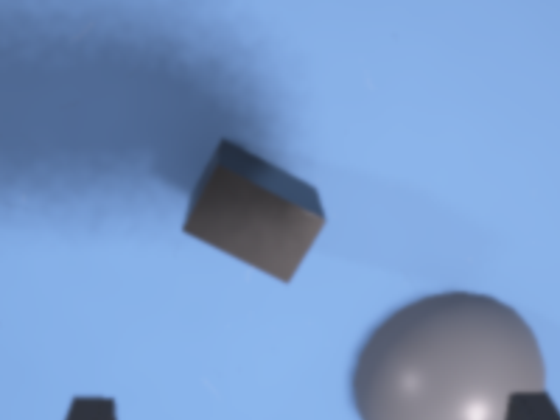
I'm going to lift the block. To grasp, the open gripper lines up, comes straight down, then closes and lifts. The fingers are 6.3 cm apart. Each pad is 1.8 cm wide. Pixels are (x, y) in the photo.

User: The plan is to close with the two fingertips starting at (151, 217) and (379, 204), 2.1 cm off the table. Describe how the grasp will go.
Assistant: It's held firmly, and lifts cleanly.
